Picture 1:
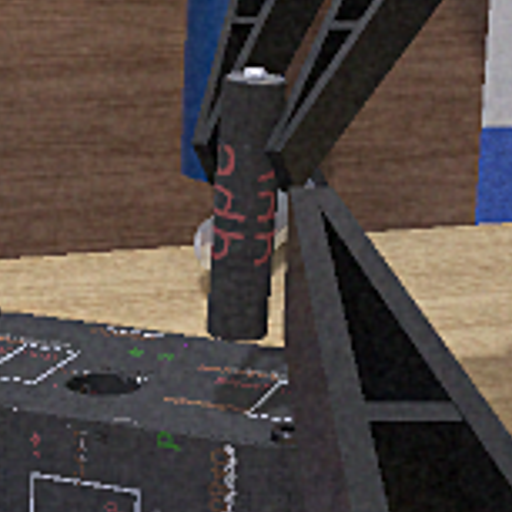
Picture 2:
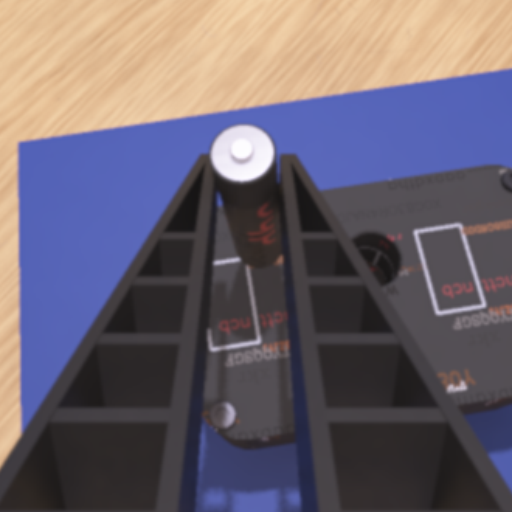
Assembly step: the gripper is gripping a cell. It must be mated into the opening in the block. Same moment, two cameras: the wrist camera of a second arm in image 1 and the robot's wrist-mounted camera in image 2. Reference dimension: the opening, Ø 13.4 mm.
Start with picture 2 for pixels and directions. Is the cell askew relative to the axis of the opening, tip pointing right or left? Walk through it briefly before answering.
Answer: Tip at [259, 245]
30 mm back along its center line: [249, 189]
If it were straight, that would be at [256, 188]
The difference has a component of 6.9 px left
At about 5.74 px/mm, that's 6.9 / 5.74 = 1.2 mm
Its top leans asin(1.2 / 30) = 2° that way, so its tip points right
So: right
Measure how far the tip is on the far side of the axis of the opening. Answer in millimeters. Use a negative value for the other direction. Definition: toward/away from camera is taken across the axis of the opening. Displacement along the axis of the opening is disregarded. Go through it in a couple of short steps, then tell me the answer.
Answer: Picture 2: tip at [259, 245], opening at [372, 259]
Picture 1: tip at [236, 334], opening at [103, 382]
Let g be the gap along the axis, d the offset away from picture 2's camera, and s the offset to the right in picture 2
s ≈ -25.1 mm
In picture 2 it looks -7.2 mm out along the axis: 0.34 g + 0.92 d + 0.22 s = -7.2
In picture 1 it looks 8.5 mm out along the axis: 0.95 g - 0.23 d + 0.22 s = 8.5
Solving: g = 13.1 mm, d = -6.7 mm
So: -6.7
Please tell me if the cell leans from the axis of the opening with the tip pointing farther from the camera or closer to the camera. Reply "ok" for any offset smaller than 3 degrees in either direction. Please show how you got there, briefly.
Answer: Tip at [259, 245]
30 mm back along its center line: [249, 189]
If it were straight, that would be at [256, 188]
The difference has a component of 1.8 px closer to the camera
At about 5.32 px/mm, that's 1.8 / 5.32 = 0.3 mm
Its top leans asin(0.3 / 30) = 1° that way, so its tip points farther from the camera
So: ok
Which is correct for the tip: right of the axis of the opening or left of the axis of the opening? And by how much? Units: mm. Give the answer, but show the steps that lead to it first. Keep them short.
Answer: Tip at [259, 245], opening at [372, 259]
Gap along the axis ≈ 13.3 mm
Pushed straight in, it lands at [260, 264]
Its miss has a component of 109.1 px left
Scale that way ≈ 4.35 px/mm
Offset = 109.1 / 4.35 = 25.1 mm
So: 25.1 mm left
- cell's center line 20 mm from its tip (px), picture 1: [244, 220]
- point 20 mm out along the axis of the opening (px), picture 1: [104, 274]
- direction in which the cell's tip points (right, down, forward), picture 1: [-0.06, 0.96, 0.28]
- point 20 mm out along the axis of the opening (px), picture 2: [385, 228]
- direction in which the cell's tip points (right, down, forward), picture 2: [0.08, 0.41, 0.91]
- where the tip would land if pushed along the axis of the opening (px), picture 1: [233, 408]
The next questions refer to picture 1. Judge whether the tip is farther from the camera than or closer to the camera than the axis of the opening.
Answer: closer
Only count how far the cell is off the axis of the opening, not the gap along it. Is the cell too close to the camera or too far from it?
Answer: Too close
